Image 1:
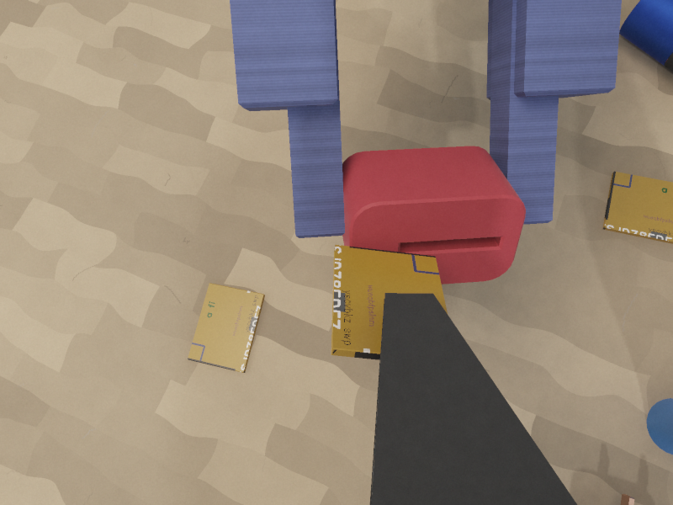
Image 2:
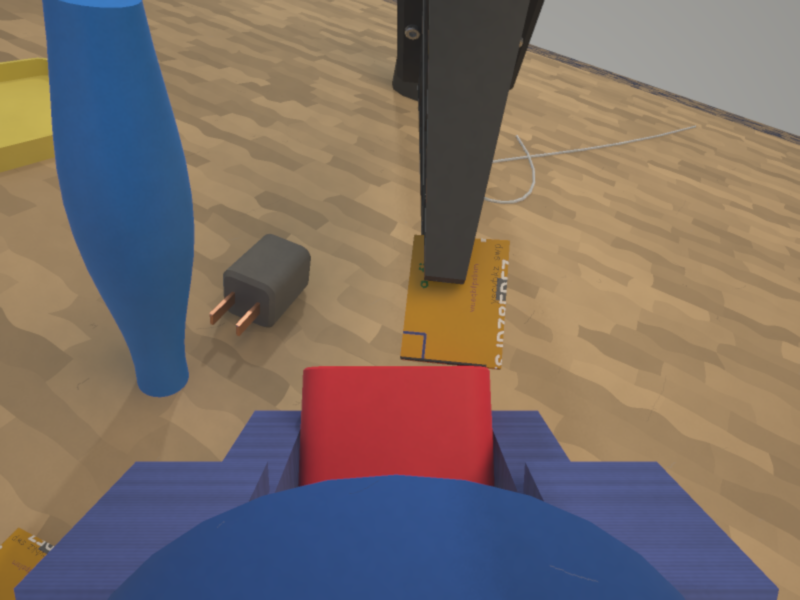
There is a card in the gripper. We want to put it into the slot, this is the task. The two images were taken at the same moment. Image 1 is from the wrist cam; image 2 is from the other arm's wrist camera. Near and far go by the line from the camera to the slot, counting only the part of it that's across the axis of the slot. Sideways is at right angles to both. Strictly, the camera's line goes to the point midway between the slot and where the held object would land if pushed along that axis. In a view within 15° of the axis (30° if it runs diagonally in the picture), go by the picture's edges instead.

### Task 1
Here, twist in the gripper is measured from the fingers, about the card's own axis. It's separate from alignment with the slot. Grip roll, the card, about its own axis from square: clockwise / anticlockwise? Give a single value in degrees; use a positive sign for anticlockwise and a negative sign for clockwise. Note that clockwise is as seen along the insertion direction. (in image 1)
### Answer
-8
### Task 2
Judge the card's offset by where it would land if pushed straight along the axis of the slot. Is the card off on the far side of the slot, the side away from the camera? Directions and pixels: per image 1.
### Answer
No
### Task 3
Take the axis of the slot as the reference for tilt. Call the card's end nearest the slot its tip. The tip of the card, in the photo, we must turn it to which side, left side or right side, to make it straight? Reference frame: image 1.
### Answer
left
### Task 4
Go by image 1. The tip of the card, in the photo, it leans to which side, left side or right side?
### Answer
right
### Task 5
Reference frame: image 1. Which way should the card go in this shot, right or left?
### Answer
It should go right.
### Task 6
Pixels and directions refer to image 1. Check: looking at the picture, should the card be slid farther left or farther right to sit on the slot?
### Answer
Farther right
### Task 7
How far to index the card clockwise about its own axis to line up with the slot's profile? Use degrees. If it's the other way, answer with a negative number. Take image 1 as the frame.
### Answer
-8
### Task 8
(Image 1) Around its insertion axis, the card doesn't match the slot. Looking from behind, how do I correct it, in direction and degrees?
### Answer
Counter-clockwise by 8°
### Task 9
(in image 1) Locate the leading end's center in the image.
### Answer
(384, 253)
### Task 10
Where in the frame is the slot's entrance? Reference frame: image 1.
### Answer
(450, 246)
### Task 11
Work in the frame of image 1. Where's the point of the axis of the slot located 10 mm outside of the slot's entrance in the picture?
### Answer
(462, 272)
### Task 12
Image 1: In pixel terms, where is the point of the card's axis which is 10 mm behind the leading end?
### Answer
(387, 281)
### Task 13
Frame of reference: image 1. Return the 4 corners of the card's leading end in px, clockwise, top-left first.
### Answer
(335, 244), (435, 255), (433, 262), (334, 251)
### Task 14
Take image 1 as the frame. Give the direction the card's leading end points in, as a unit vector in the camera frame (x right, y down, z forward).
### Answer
[0.01, -0.62, 0.78]
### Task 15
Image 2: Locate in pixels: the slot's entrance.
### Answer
(380, 371)
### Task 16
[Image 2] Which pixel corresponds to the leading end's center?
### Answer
(449, 364)
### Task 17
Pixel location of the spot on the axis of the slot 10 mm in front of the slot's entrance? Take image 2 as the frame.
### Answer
(381, 329)
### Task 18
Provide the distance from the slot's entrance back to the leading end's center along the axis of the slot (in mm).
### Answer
2 mm
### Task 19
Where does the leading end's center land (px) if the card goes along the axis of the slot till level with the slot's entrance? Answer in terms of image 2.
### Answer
(450, 370)
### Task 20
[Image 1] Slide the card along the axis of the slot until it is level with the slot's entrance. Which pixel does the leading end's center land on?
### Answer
(383, 249)
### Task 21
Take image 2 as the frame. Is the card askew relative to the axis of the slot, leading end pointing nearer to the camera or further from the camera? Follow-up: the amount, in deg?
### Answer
0°
